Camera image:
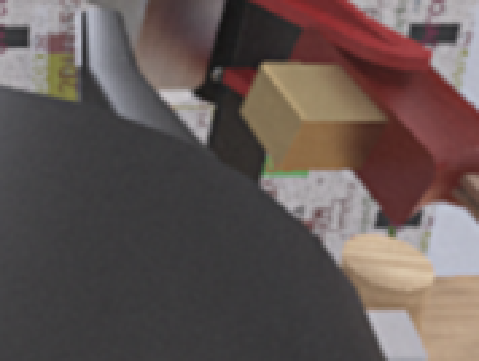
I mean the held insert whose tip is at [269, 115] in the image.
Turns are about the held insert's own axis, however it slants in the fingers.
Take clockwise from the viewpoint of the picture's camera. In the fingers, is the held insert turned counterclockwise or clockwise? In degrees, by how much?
15° clockwise

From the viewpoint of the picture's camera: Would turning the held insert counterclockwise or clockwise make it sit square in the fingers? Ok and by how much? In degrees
15° counterclockwise
